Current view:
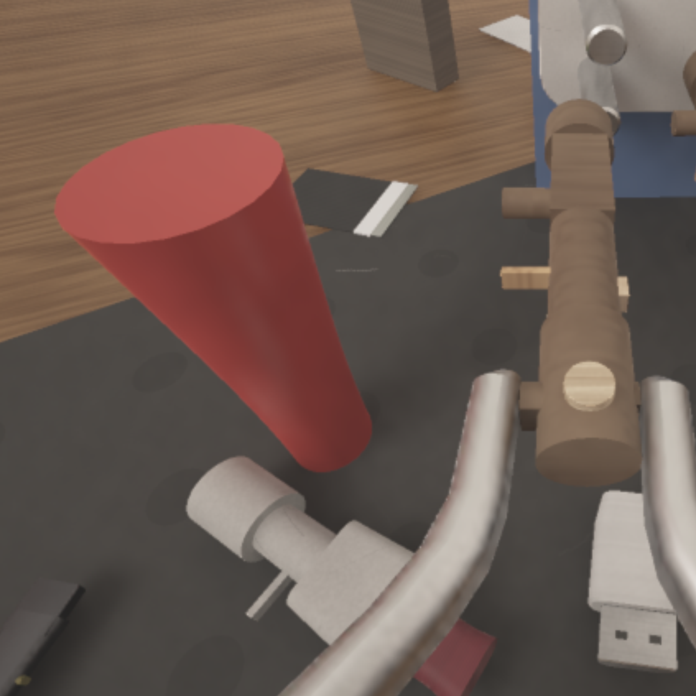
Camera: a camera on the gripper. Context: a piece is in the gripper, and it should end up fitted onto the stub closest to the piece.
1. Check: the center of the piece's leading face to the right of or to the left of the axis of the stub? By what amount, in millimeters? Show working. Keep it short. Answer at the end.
Leading end at (578, 129), stub at (602, 125)
Gap along the axis ≈ 3.0 mm
Pushed straight on, it lands at (578, 122)
Its miss has a component of 23.7 px to the left
Scale that way ≈ 4.12 px/mm
Offset = 23.7 / 4.12 = 5.8 mm
Answer: left, 5.8 mm

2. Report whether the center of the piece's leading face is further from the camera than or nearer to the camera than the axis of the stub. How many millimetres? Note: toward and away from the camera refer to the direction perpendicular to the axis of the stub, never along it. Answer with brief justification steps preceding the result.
Leading end at (578, 129), stub at (602, 125)
Gap along the axis ≈ 3.0 mm
Pushed straight on, it lands at (578, 122)
Its miss has a component of 6.2 px nearer to the camera
Scale that way ≈ 3.67 px/mm
Offset = 6.2 / 3.67 = 1.7 mm
Answer: nearer, 1.7 mm

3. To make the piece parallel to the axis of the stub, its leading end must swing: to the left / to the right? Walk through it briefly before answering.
Leading end at (578, 129)
50 mm back along its center line: (583, 280)
If it were straight, that would be at (594, 279)
The difference has a component of 10.9 px to the left
At about 5.7 px/mm, that's 10.9 / 5.7 = 1.9 mm
Its tail end leans asin(1.9 / 50) = 2° that way, so its leading end points to the right
Answer: left
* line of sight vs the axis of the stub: 31°
